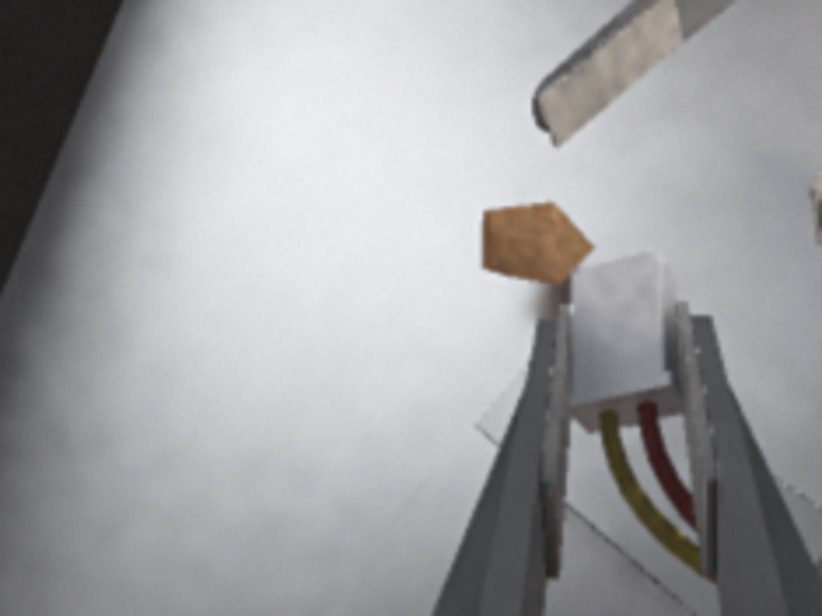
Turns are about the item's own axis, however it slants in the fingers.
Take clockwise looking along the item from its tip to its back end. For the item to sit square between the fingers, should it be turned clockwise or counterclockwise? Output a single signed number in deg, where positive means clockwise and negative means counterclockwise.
-22
